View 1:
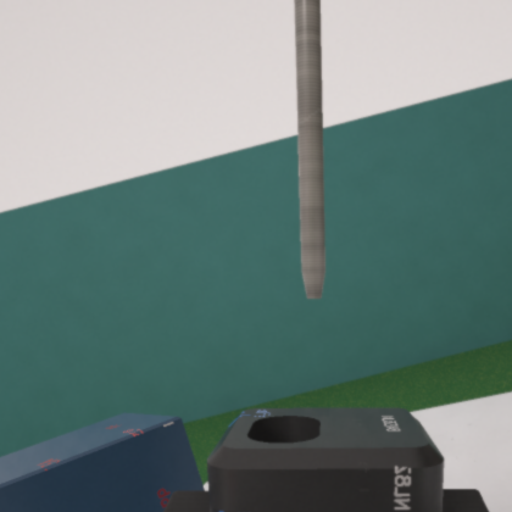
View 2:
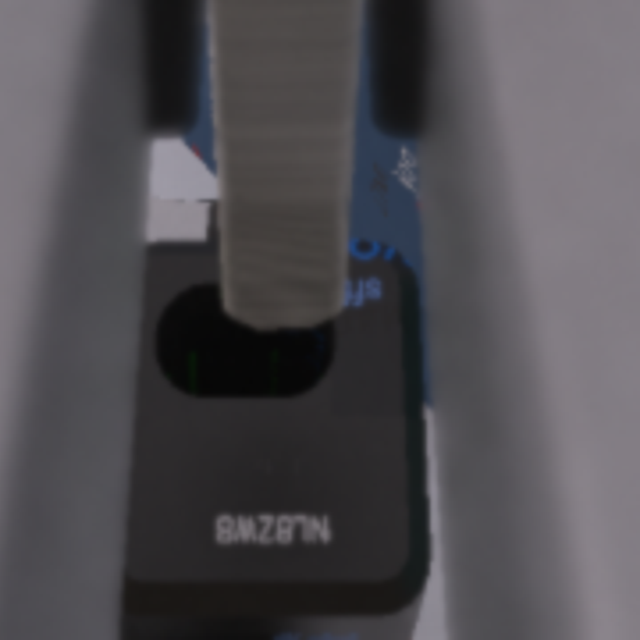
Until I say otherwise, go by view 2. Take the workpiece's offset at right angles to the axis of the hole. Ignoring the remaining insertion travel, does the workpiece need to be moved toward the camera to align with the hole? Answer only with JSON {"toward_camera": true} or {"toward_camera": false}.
{"toward_camera": false}

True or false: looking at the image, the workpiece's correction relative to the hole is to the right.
False
